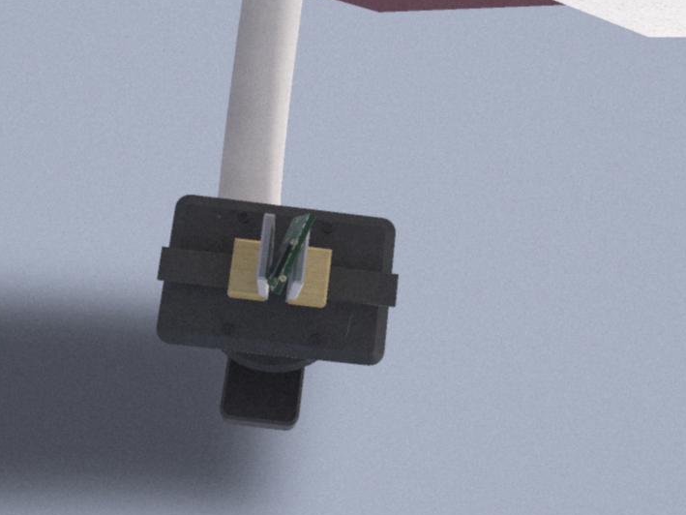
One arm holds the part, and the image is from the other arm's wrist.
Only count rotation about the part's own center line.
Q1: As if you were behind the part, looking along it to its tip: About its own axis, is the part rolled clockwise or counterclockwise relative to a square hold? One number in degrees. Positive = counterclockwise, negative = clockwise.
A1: 18
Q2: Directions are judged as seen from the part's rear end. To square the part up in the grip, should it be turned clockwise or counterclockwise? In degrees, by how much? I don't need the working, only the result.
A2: 18° clockwise
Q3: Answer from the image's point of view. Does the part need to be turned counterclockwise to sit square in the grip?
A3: yes
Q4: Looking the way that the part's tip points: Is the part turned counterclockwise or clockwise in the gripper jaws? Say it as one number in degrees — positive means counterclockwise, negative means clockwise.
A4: 18
